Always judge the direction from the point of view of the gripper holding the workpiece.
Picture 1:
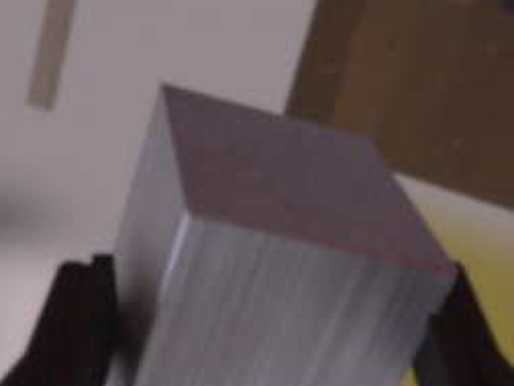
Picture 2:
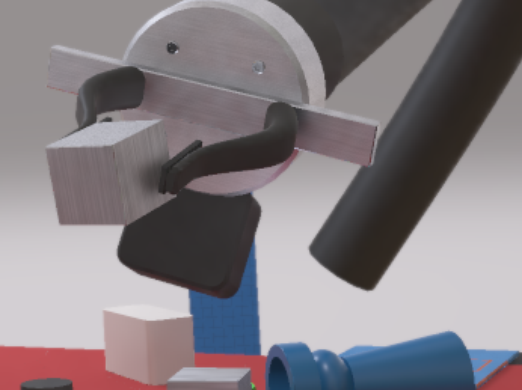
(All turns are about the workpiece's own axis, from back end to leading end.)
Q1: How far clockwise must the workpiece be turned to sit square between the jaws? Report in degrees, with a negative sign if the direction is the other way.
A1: -18.7
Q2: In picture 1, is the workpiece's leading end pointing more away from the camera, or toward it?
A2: away
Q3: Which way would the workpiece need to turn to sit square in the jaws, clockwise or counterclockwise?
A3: counterclockwise
